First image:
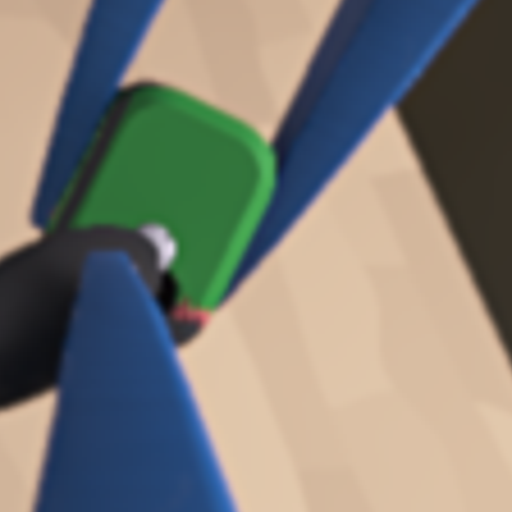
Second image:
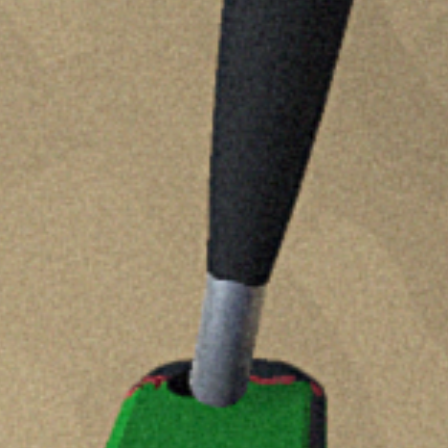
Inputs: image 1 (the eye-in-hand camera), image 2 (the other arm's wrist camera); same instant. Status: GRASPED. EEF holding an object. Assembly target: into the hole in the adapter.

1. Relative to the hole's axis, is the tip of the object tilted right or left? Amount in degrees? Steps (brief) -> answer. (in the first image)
Tip at x=150, y=248
50 mm back along its center line: x=67, y=299
If it were straight, that would be at x=201, y=339
The difference has a component of 133.0 px left
At about 12.93 px/mm, that's 133.0 / 12.93 = 10.3 mm
Its back end leans asin(10.3 / 50) = 12° that way, so its tip points right
Answer: 12° right

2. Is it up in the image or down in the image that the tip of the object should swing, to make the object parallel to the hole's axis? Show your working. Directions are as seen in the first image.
Tip at x=150, y=248
50 mm back along its center line: x=67, y=299
If it were straight, that would be at x=201, y=339
The difference has a component of 39.9 px up in the image
At about 12.98 px/mm, that's 39.9 / 12.98 = 3.1 mm
Its back end leans asin(3.1 / 50) = 4° that way, so its tip points down in the image
Answer: up

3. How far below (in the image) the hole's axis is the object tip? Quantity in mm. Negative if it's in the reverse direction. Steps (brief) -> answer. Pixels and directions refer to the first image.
Tip at x=150, y=248, hole at x=152, y=291
Gap along the axis ≈ 1.0 mm
Pushed straight in, it lands at x=149, y=247
Its miss has a component of 44.3 px up in the image
Scale that way ≈ 9.09 px/mm
Offset = 44.3 / 9.09 = 4.9 mm
Answer: -4.9

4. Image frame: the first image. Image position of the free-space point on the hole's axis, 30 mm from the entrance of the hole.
x=178, y=347

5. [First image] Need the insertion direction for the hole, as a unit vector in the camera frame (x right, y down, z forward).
[-0.10, 0.01, 1.00]

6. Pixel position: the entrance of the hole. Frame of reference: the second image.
x=197, y=381

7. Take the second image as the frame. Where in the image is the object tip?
x=216, y=394

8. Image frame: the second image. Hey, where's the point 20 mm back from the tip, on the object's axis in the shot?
x=252, y=194

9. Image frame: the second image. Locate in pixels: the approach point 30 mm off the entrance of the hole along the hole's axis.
x=172, y=73

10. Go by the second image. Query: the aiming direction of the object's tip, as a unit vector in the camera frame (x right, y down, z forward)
[-0.21, 0.88, 0.43]

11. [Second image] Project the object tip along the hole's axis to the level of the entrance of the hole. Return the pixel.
x=217, y=404
